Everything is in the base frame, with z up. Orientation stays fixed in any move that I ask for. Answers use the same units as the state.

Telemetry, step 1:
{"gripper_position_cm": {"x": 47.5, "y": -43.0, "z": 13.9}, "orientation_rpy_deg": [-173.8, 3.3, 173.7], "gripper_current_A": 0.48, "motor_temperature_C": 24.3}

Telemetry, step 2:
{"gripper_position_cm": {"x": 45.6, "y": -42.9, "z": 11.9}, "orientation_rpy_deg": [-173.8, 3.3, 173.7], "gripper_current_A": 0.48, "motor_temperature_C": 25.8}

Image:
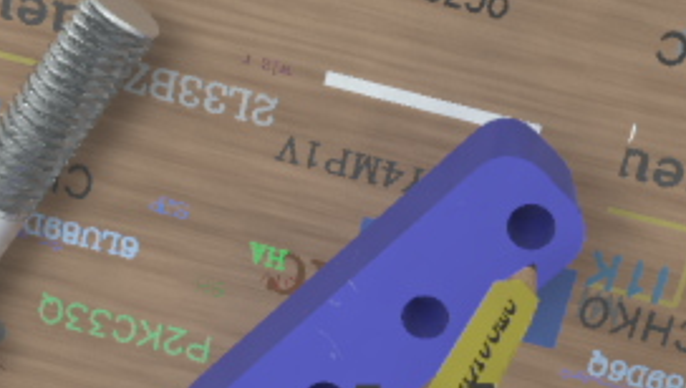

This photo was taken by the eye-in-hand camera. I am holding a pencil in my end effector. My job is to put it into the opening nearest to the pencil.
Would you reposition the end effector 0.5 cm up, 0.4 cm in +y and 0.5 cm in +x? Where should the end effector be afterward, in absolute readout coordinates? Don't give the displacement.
{"x": 46.1, "y": -42.5, "z": 12.4}
